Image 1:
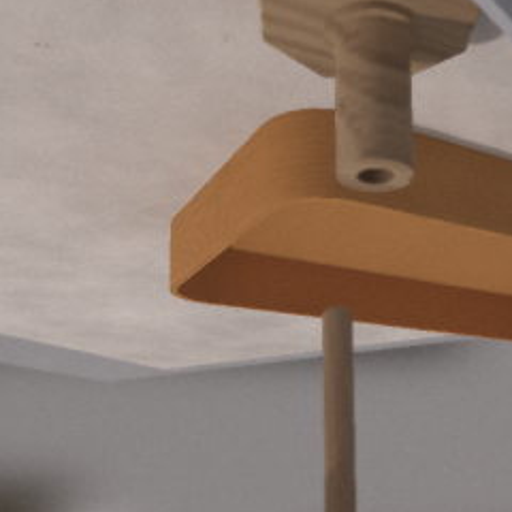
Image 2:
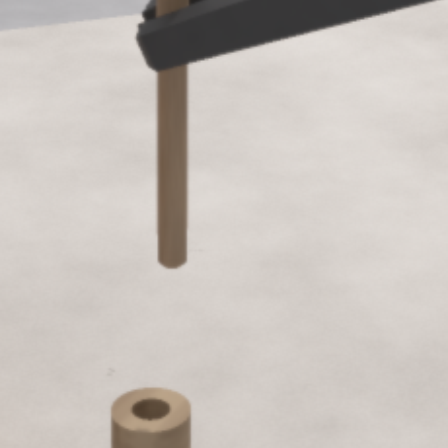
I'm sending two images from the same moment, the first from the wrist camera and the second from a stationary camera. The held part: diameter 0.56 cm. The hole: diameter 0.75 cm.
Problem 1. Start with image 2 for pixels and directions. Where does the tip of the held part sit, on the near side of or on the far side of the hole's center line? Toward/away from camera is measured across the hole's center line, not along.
far side
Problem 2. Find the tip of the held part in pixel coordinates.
(172, 264)
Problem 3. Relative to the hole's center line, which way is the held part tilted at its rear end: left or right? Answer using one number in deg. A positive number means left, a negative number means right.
0
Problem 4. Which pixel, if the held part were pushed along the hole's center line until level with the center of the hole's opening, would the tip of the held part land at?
(172, 387)
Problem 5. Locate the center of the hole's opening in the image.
(151, 409)
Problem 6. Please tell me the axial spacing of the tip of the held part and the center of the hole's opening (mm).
27.6
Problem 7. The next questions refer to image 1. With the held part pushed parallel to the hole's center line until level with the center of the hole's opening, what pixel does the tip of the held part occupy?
(335, 168)
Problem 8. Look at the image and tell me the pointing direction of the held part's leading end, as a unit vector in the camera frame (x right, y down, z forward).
[-0.03, -0.99, 0.16]
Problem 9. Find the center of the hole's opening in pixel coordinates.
(375, 176)
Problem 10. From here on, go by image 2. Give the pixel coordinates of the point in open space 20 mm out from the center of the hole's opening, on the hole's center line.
(150, 319)
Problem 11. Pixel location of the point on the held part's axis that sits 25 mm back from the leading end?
(172, 144)
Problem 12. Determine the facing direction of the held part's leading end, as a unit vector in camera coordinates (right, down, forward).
[-0.07, 0.90, 0.43]
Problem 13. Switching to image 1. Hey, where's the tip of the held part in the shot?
(337, 308)
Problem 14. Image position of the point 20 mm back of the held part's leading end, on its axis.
(339, 415)
